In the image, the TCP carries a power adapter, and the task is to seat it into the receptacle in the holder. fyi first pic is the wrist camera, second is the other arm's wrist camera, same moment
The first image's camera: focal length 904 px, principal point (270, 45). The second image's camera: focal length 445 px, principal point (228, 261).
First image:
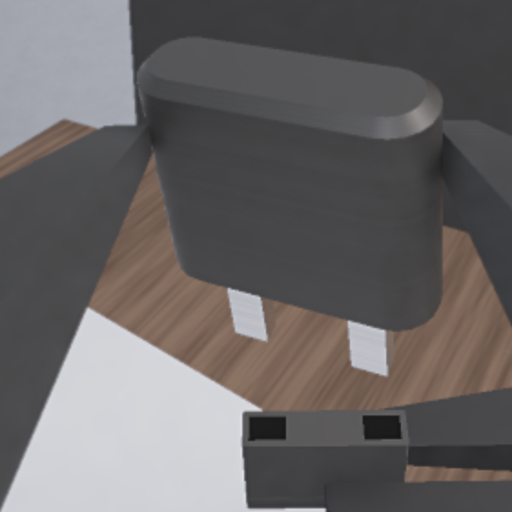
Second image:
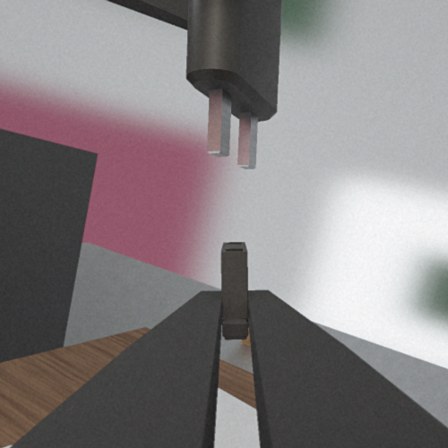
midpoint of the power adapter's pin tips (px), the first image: (313, 346)
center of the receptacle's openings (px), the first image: (324, 427)
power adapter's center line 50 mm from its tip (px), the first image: (286, 121)
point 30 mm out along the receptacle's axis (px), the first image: (326, 330)
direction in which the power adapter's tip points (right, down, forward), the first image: [0.10, 0.83, 0.54]
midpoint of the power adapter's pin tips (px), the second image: (233, 162)
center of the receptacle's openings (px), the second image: (234, 246)
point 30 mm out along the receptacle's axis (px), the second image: (232, 145)
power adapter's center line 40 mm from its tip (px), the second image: (239, 26)
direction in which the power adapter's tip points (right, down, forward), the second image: [-0.04, 1.00, 0.05]
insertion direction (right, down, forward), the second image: [0.02, 0.99, 0.13]
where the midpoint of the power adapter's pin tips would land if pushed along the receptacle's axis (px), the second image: (234, 245)
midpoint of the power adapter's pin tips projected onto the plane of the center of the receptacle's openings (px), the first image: (312, 427)

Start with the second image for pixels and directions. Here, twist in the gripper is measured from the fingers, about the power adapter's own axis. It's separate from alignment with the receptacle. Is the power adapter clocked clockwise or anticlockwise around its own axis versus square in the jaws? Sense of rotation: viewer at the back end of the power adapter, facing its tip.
clockwise

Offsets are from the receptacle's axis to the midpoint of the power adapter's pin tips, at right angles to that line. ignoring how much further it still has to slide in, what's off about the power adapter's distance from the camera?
it's too far

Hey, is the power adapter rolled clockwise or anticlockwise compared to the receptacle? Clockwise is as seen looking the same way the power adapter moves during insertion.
clockwise

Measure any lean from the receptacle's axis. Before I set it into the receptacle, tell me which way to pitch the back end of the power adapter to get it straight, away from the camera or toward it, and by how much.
Toward the camera by 5°

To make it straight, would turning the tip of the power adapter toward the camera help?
No

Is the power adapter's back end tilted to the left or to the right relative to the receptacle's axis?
right
